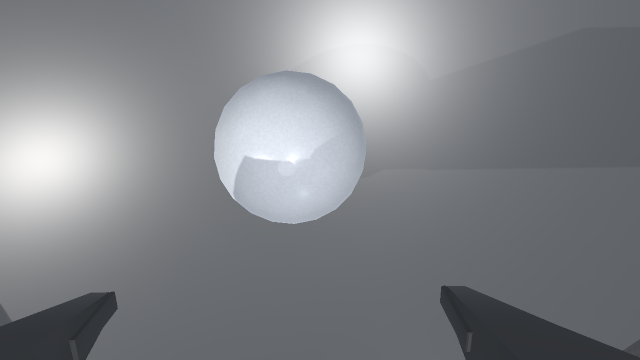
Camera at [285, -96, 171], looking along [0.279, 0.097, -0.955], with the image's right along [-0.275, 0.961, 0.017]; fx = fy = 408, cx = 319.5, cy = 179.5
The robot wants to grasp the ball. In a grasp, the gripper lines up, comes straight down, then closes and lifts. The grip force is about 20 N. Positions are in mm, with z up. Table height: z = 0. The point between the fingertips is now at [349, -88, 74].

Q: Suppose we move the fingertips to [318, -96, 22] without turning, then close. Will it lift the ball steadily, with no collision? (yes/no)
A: yes

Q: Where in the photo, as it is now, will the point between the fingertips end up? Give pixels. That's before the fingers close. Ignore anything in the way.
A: [289, 141]

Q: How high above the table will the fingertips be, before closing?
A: 22 mm
